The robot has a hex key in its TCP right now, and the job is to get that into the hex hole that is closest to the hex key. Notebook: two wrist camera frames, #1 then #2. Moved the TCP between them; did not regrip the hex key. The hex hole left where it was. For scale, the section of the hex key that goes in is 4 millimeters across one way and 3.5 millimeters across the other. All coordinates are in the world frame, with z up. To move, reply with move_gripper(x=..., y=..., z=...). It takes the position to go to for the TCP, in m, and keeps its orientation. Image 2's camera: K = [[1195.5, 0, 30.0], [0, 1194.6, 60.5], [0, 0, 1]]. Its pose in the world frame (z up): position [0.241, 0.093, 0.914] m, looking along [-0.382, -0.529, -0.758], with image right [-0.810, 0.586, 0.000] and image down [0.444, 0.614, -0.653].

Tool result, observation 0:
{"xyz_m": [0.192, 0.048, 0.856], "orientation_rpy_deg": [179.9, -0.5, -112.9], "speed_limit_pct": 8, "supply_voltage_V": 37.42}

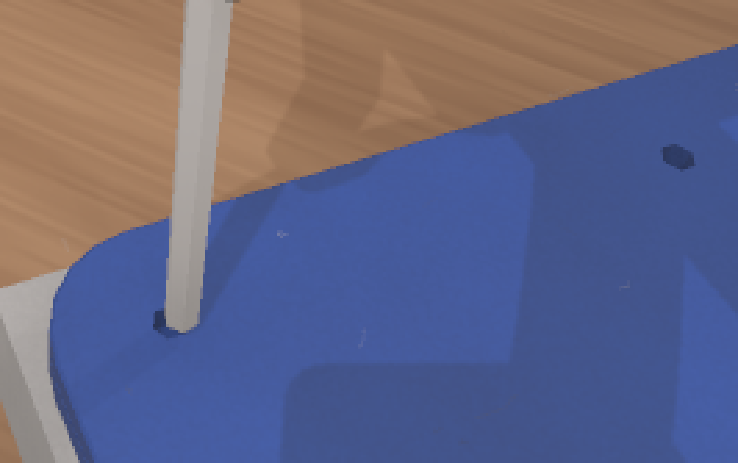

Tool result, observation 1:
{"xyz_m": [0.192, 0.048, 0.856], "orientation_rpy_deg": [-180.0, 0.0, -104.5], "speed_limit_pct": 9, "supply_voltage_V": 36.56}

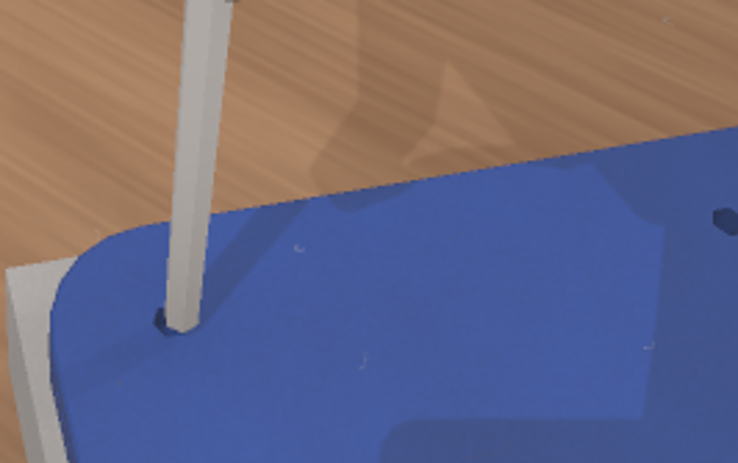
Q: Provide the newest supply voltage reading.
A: 36.56 V
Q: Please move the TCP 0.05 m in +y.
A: move_gripper(x=0.192, y=0.098, z=0.856)
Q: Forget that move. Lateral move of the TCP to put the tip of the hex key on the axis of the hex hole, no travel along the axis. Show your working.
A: Now at [0.192, 0.048, 0.856]
Move by [0.000, -0.001, 0.000]
x: 0.192 + 0.000 = 0.192
y: 0.048 - 0.001 = 0.047
z: 0.856 + 0.000 = 0.856
Answer: move_gripper(x=0.192, y=0.047, z=0.856)
